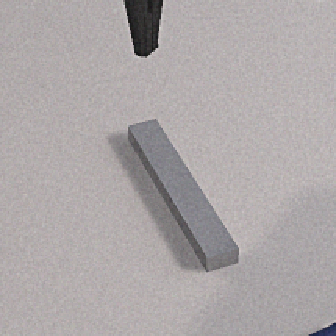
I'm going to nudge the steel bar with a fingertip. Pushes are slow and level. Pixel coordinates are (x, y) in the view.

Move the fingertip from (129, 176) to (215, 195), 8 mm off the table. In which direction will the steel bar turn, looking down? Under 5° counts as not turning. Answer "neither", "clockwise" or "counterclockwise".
clockwise
